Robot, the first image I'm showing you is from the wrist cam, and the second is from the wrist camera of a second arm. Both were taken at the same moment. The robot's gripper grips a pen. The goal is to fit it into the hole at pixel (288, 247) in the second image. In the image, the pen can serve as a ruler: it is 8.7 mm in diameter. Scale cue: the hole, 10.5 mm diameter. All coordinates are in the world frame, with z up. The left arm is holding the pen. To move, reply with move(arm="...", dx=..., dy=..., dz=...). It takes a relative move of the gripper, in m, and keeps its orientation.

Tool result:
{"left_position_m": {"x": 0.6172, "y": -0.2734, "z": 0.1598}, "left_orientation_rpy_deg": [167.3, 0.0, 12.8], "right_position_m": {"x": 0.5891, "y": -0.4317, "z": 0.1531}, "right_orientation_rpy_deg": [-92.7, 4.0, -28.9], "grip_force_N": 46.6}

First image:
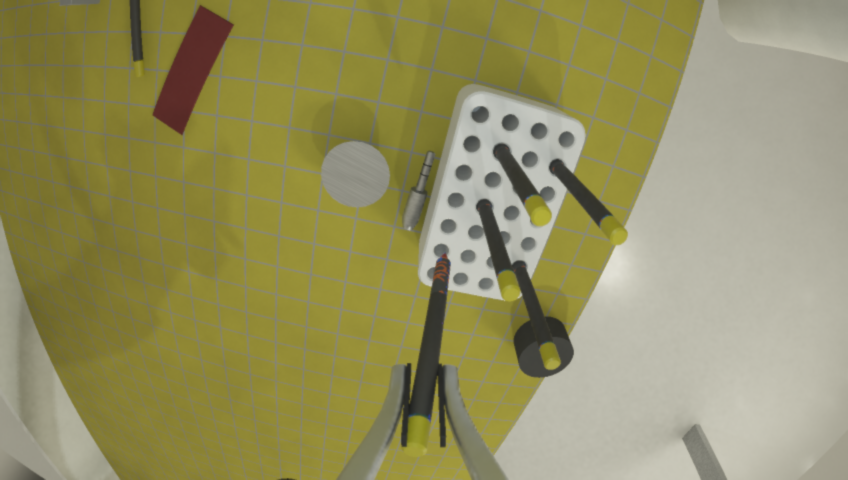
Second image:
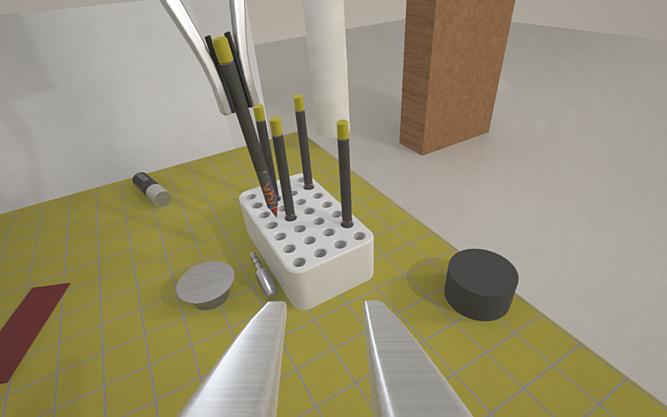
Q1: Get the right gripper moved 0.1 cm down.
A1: move(arm="right", dx=0.0000, dy=0.0000, dz=-0.0010)
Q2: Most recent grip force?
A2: 46.6 N
